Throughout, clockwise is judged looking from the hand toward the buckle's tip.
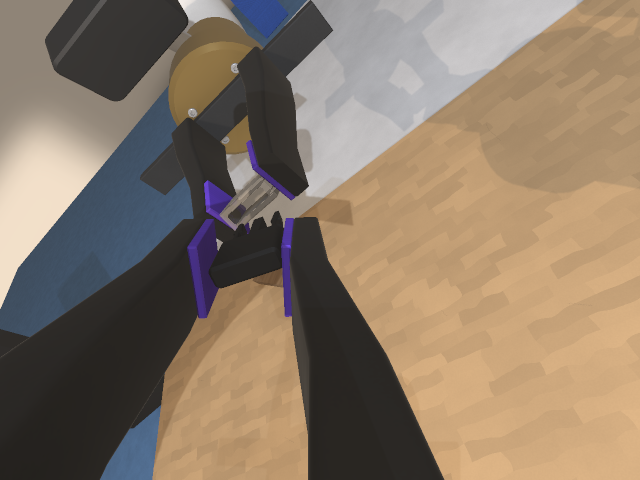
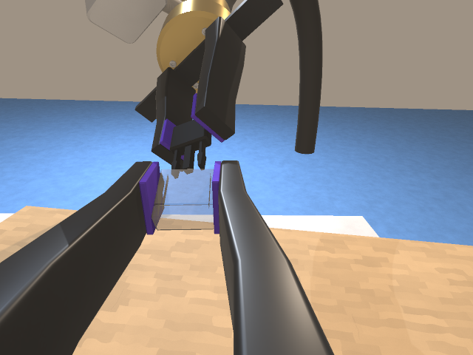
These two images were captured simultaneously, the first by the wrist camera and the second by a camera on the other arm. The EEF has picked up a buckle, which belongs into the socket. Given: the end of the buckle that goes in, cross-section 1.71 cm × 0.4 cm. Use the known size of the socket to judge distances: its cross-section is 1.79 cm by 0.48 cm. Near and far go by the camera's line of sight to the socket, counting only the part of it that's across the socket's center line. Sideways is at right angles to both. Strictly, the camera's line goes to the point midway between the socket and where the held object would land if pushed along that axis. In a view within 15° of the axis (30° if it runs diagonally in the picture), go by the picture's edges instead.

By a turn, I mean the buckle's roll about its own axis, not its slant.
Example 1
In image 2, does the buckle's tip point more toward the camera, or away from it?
toward

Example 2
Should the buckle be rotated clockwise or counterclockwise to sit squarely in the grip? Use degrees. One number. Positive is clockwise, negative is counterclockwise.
19

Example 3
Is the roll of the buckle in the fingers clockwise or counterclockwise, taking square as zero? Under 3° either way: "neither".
counterclockwise
